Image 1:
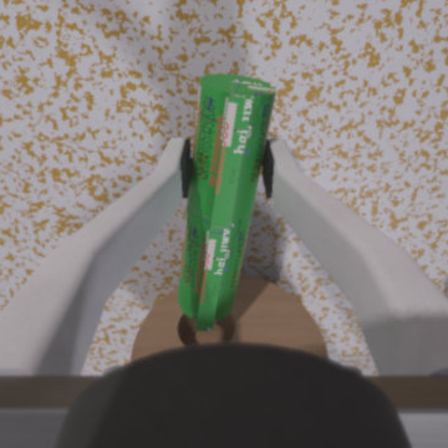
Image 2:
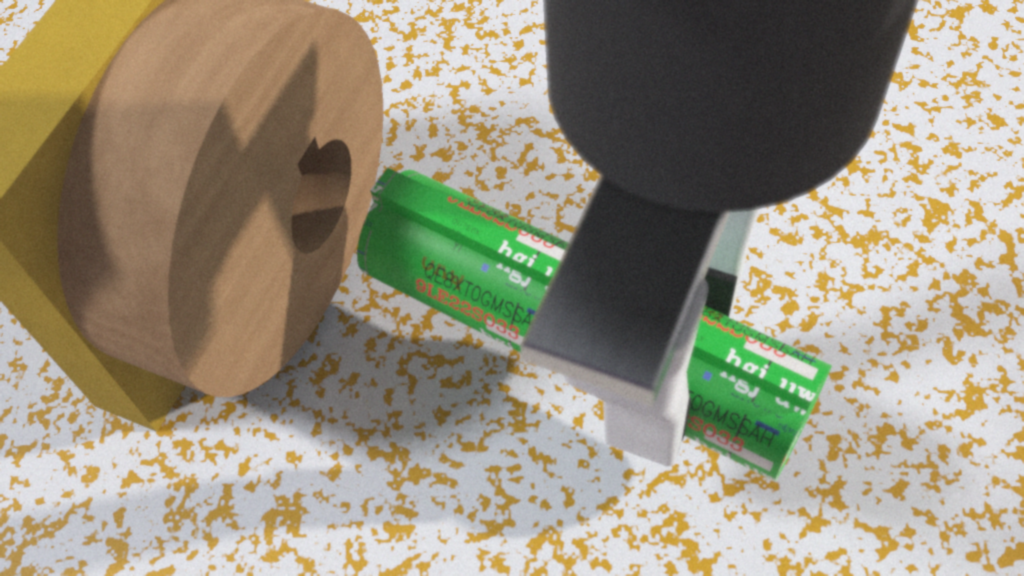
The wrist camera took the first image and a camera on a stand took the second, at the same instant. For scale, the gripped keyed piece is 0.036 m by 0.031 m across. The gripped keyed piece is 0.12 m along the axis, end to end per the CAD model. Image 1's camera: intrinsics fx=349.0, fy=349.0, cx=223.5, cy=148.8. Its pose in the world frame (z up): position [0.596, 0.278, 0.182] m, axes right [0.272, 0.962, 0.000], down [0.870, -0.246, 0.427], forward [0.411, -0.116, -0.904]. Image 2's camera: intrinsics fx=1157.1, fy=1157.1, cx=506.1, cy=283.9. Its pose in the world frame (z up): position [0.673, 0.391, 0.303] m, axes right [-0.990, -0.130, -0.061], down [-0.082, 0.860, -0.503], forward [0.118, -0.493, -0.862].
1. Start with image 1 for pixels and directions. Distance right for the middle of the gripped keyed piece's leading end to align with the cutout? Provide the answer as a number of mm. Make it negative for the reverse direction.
-0.2

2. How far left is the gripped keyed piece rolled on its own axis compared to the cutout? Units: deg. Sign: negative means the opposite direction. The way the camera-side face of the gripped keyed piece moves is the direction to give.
0

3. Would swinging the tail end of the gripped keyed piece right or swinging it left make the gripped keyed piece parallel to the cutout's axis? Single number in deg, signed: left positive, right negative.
8

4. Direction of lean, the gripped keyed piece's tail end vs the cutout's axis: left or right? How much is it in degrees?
Right, 8 deg
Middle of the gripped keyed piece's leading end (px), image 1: (205, 297)
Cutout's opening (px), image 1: (206, 326)
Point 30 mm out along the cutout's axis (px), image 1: (205, 287)
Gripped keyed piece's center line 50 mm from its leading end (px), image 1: (217, 223)
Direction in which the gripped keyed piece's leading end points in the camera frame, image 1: [-0.13, 0.90, 0.42]
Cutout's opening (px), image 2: (322, 196)
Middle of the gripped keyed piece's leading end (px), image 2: (390, 222)
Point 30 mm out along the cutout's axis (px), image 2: (421, 229)
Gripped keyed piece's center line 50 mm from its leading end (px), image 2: (551, 300)
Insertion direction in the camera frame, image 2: [-0.92, -0.31, 0.25]
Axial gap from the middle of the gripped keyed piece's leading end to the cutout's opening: 20.6 mm
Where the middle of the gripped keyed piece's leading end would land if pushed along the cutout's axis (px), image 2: (323, 200)
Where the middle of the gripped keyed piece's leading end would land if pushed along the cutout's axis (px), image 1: (206, 323)

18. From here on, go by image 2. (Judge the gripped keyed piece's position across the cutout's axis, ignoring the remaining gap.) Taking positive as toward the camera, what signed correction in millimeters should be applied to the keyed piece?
+1.3 mm

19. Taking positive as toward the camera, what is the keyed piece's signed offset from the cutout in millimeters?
-1.3 mm
